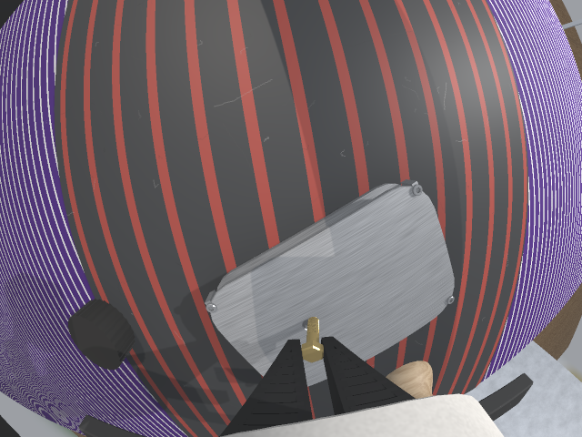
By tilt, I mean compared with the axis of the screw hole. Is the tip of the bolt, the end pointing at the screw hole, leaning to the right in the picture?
Yes

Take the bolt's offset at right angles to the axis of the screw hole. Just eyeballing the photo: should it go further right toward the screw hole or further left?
It should go further left.

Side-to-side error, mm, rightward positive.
2.1 mm

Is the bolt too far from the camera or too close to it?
Too close to the camera, by 1.8 mm.

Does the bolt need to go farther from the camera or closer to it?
Farther from the camera, by 1.8 mm.
